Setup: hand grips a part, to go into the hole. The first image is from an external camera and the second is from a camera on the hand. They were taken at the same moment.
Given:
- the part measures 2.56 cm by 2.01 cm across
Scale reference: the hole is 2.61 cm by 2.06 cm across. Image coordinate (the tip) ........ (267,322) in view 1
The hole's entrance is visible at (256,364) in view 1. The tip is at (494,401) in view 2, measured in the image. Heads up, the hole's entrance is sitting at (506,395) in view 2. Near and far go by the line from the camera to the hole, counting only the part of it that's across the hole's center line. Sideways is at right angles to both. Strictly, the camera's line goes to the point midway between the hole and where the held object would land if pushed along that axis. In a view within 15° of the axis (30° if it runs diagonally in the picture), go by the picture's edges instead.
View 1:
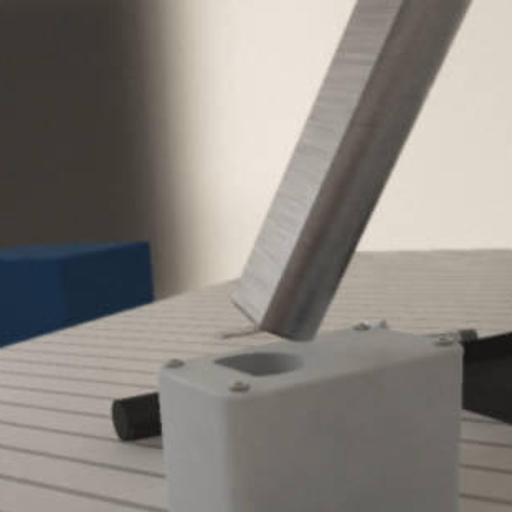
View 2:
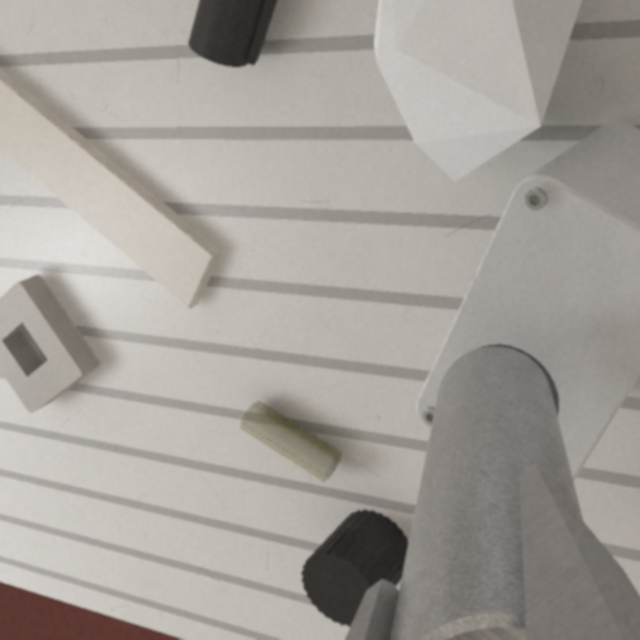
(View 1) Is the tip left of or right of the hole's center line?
right
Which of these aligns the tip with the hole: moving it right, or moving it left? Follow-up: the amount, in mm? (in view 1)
left, 3.2 mm
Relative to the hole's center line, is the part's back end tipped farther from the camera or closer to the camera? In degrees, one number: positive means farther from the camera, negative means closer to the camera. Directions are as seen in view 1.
-2
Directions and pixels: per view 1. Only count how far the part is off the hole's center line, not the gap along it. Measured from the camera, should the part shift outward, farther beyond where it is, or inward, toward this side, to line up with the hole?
Inward
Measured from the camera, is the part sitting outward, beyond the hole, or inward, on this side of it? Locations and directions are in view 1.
Outward
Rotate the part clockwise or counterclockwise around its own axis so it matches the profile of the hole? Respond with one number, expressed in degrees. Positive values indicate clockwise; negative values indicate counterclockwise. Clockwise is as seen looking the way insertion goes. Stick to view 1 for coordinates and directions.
-11
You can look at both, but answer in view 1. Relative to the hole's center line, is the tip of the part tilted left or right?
left
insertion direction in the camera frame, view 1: [0.08, 0.96, 0.27]
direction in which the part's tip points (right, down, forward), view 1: [-0.35, 0.88, 0.33]
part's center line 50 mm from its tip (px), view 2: (496,487)
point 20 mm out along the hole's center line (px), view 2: (471,436)
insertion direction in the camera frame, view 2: [0.43, -0.34, 0.84]
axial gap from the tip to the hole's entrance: 10.3 mm
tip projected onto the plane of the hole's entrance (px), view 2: (511,381)
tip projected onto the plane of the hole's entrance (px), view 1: (268,361)
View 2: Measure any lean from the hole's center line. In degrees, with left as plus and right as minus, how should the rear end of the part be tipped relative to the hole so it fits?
+11°
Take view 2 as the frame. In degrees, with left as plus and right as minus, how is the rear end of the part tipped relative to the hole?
-11°
